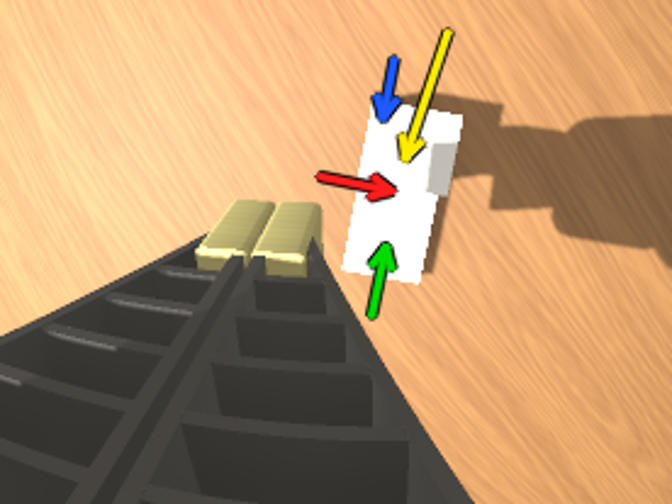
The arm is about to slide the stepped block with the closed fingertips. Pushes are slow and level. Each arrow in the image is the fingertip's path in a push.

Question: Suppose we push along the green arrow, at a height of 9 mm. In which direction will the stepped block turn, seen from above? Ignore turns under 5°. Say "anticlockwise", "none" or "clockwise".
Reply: none
